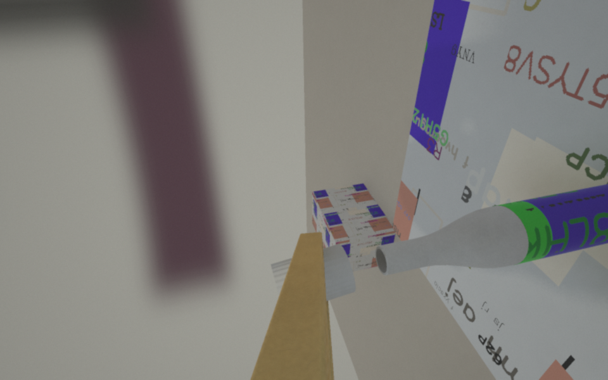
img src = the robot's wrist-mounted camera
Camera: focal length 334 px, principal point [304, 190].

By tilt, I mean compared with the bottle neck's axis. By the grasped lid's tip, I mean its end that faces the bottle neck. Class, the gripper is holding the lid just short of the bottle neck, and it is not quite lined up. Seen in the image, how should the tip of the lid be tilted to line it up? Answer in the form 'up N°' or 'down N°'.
down 5°
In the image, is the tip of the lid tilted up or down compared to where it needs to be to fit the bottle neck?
up
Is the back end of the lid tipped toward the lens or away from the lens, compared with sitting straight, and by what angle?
Away from the lens, 4°
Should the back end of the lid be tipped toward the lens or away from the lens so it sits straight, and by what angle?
Toward the lens, 4°
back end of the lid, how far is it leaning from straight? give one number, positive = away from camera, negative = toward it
+4°
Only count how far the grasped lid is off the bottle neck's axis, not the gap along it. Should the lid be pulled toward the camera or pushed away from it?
pulled
